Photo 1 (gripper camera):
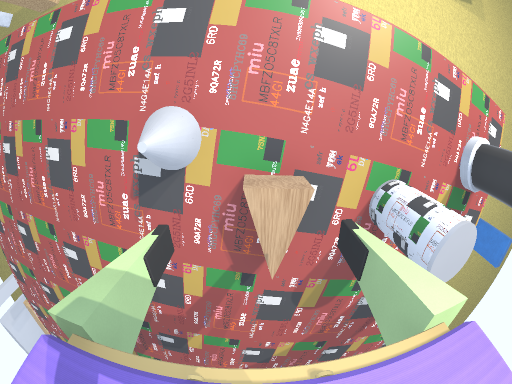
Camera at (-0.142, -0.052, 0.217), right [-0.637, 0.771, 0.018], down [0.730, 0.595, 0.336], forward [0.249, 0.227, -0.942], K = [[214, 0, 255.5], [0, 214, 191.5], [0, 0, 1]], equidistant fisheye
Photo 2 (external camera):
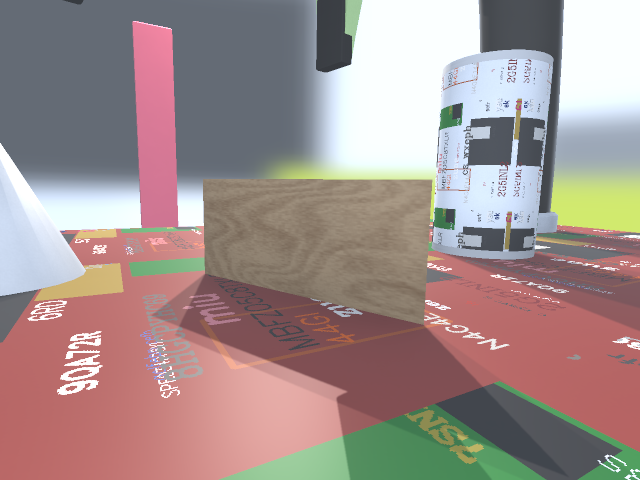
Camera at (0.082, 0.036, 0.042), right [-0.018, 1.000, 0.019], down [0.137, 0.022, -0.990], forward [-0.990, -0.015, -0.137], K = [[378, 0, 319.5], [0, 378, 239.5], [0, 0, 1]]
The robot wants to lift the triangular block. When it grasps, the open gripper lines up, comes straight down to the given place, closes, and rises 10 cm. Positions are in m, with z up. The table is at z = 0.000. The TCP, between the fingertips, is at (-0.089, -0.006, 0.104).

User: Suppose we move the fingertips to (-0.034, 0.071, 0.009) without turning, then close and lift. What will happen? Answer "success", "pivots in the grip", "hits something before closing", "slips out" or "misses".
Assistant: success

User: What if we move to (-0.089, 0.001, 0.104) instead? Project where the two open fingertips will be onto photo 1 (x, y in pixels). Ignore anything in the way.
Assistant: (181, 244) and (345, 239)

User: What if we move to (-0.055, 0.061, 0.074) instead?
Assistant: (228, 284) and (342, 277)
